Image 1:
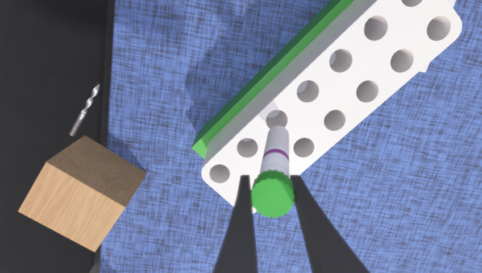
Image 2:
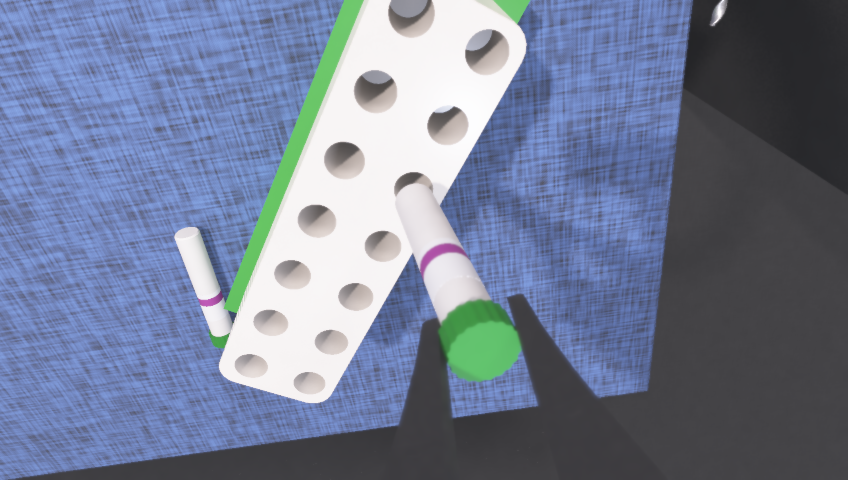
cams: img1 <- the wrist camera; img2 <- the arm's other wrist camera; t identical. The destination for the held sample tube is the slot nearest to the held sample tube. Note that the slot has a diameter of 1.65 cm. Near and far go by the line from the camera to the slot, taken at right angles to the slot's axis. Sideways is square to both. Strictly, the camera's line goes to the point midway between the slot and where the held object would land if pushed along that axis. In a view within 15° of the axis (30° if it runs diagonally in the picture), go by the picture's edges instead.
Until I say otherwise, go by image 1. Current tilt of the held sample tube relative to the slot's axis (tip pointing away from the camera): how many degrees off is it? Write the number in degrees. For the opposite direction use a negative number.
4
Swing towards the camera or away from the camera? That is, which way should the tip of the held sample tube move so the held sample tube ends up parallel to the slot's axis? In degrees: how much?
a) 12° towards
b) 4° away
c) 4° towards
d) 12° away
c
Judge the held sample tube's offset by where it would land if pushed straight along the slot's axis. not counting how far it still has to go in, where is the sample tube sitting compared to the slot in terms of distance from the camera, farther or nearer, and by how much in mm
farther, 4.3 mm
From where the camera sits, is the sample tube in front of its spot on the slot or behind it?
behind
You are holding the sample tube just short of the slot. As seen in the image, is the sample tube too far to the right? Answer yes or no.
No
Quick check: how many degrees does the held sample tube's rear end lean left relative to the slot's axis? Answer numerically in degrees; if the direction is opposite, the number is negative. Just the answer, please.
8
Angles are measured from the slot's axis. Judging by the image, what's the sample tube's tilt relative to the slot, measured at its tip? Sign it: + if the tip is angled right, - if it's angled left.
8°
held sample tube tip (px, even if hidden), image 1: [278, 135]
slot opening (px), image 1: [276, 120]
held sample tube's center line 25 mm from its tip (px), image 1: [277, 148]
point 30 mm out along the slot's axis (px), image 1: [282, 132]
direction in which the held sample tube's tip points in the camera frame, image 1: [0.15, -0.31, 0.94]
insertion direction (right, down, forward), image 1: [-0.02, -0.32, 0.95]
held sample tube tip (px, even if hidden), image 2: [414, 200]
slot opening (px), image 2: [413, 189]
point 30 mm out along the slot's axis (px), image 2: [416, 226]
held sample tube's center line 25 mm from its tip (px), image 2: [428, 231]
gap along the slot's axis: 0.0202 m
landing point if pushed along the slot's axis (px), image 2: [412, 177]
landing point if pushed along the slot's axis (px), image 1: [274, 127]
